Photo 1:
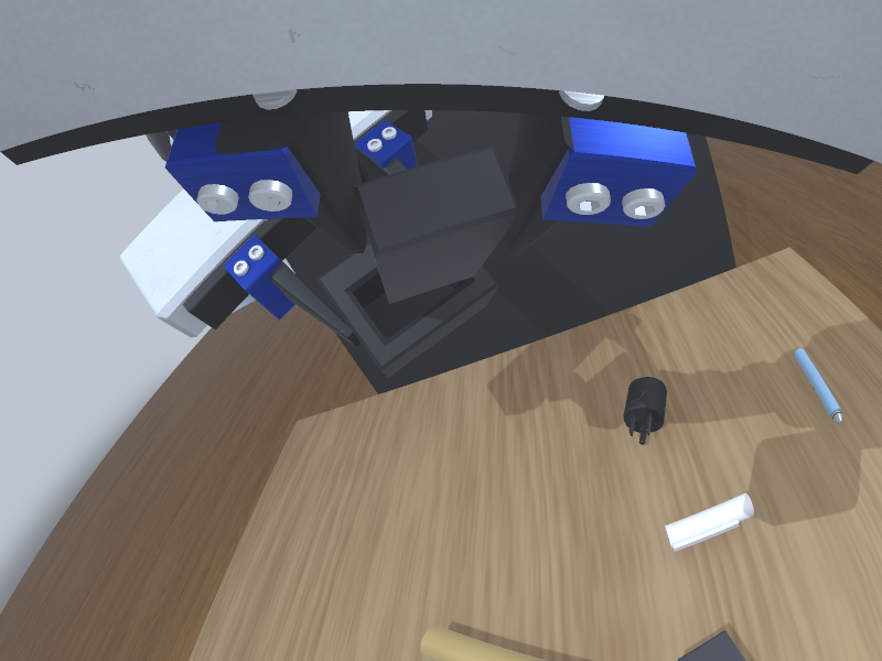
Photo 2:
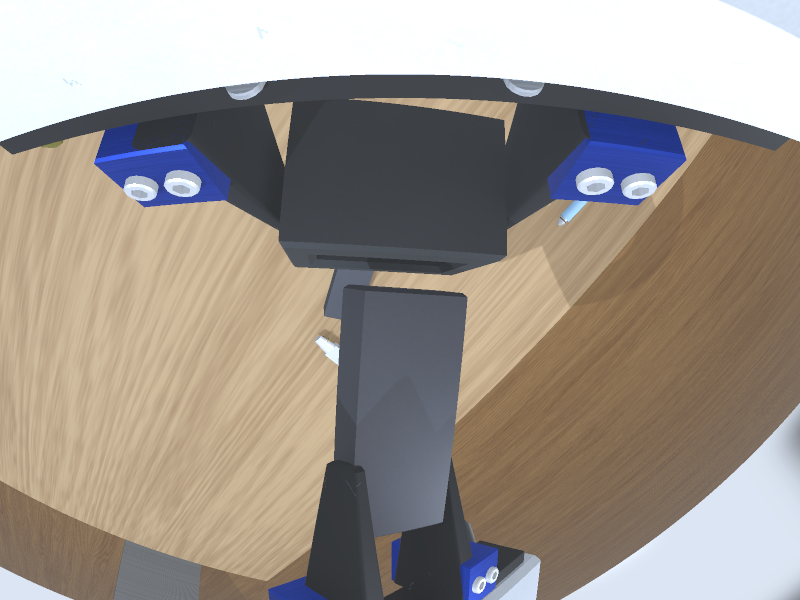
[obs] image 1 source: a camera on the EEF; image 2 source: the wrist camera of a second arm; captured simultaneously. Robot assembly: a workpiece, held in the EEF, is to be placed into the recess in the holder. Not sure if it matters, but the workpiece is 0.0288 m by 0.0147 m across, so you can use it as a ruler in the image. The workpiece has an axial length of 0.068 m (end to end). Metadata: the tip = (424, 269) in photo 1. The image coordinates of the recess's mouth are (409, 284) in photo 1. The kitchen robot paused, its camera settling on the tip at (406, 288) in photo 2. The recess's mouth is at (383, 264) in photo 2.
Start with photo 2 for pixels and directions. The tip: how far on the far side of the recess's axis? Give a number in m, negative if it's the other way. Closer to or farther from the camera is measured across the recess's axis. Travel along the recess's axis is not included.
+0.0010

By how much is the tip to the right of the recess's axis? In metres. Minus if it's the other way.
+0.0061

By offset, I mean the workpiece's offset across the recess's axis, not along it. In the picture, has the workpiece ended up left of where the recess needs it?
No

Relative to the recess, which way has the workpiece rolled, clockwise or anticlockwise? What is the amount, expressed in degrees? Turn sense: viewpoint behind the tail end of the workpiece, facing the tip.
18° clockwise

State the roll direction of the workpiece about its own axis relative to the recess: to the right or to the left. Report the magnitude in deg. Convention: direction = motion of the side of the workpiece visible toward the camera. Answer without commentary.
18° right

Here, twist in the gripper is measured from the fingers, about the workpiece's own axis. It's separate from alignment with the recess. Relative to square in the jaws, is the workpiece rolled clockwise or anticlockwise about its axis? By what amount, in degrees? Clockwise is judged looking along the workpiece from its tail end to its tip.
20° anticlockwise

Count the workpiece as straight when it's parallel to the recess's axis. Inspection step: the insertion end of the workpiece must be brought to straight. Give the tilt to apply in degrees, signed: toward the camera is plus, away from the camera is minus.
-5°

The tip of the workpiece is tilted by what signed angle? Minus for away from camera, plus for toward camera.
+5°

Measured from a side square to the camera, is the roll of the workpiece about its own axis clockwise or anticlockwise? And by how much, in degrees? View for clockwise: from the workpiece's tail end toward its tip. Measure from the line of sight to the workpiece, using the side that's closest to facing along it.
28° clockwise
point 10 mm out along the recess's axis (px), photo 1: (409, 276)
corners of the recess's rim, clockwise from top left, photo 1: (351, 291), (433, 233), (468, 279), (385, 339)
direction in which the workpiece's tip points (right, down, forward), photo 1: [-0.07, 0.07, 1.00]
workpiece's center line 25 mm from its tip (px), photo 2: (398, 383)
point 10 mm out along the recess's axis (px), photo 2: (381, 303)
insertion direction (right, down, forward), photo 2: [0.04, -1.00, 0.04]
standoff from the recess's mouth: 0.0059 m
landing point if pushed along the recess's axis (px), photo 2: (406, 265)
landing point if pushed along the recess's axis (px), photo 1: (424, 274)
